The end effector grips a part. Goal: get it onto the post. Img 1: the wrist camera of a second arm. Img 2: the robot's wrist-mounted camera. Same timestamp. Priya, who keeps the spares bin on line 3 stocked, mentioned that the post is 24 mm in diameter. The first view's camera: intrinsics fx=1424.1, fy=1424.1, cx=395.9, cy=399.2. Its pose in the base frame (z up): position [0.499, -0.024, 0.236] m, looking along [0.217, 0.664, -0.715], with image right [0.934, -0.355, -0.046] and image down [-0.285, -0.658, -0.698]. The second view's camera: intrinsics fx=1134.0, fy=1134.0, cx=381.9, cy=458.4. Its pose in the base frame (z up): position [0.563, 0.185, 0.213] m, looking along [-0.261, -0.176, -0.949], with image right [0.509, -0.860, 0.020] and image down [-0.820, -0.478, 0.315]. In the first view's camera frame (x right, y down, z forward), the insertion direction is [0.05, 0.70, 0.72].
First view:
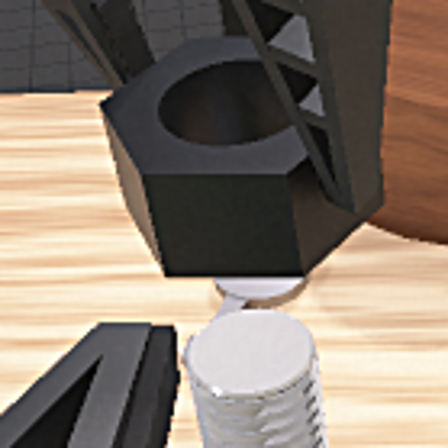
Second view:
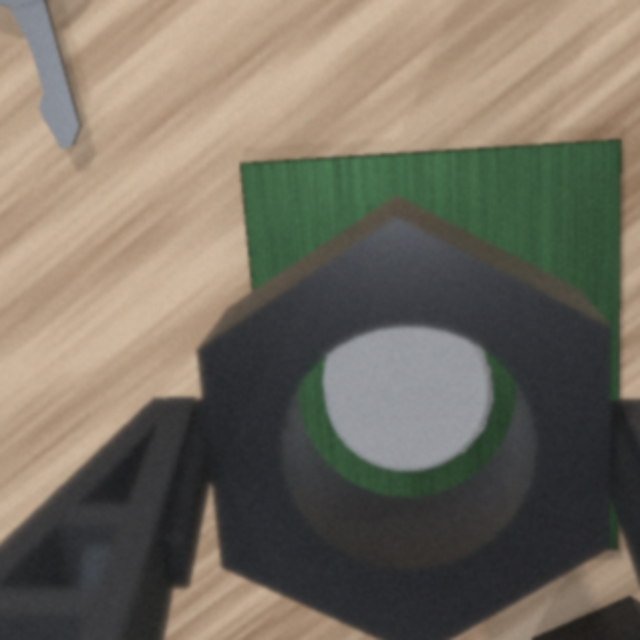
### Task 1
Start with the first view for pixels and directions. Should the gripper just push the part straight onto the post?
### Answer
Not yet. Move the part 4 mm left and 6 mm towards the camera. Then slide it straight on.
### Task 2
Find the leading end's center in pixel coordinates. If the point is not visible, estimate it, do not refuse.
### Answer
[254, 205]
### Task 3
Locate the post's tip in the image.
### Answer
[250, 349]
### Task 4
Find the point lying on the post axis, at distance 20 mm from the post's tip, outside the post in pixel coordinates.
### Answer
[236, 263]
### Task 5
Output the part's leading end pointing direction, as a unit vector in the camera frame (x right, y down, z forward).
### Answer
[0.08, 0.71, 0.70]
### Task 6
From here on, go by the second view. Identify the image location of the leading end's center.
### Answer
[407, 395]
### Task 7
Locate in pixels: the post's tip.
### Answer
[408, 393]
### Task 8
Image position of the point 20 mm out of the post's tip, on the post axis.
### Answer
[415, 436]
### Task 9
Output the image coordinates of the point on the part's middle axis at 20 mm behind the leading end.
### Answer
[408, 450]
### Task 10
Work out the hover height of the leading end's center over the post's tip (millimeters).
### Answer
27 mm
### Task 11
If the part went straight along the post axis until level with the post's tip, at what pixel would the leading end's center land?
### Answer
[399, 343]
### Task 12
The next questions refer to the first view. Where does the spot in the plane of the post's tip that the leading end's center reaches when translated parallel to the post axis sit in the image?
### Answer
[271, 324]
